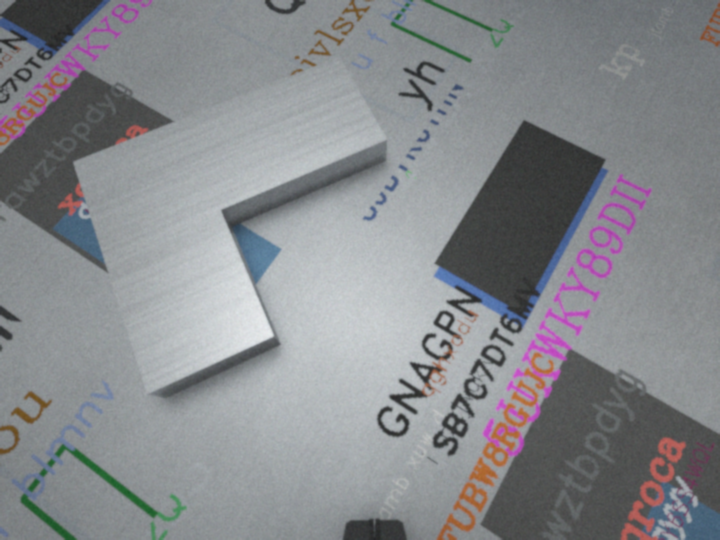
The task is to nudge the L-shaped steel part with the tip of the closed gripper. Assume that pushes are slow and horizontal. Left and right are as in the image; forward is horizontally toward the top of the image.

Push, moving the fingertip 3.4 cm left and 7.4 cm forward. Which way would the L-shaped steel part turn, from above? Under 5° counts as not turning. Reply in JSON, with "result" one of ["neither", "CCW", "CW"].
{"result": "neither"}
